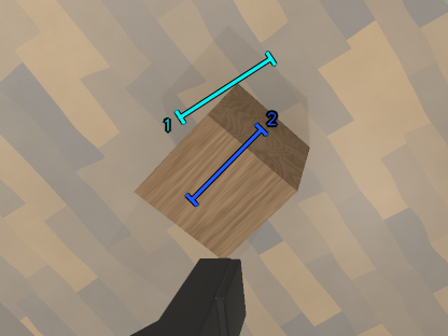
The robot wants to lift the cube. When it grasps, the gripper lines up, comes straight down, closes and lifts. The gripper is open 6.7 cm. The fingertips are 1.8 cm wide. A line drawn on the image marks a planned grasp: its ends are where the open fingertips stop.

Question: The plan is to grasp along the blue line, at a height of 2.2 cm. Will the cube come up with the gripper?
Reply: No.
